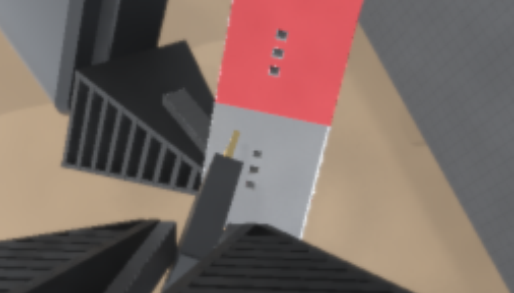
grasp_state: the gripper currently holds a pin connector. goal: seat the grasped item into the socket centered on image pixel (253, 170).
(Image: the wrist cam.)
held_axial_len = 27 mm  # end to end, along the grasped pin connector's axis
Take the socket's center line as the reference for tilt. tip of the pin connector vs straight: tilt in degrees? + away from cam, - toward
-1.9°
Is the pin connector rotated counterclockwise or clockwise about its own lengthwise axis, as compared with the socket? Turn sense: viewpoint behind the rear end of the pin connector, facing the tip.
Clockwise
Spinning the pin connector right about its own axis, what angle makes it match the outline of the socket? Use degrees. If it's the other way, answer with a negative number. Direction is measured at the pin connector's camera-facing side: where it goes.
-10.8
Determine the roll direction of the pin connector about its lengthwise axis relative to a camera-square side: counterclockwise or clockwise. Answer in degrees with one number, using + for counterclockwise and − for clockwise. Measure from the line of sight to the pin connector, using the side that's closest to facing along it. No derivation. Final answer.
-4.6
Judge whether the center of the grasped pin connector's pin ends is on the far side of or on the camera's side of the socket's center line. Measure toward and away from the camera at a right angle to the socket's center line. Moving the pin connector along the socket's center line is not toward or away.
Camera's side
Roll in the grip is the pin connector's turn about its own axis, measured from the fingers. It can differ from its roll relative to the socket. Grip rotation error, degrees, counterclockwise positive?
-23.3°
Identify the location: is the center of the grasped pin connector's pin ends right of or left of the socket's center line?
Left
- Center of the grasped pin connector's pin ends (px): (229, 148)
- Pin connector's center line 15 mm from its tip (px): (206, 217)
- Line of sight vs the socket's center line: 42.0°
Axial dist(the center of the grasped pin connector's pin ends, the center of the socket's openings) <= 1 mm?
No
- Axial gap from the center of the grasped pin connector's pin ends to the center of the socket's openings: 6.5 mm
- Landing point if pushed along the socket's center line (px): (237, 123)
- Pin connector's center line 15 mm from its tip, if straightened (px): (206, 215)
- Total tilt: 1.9°
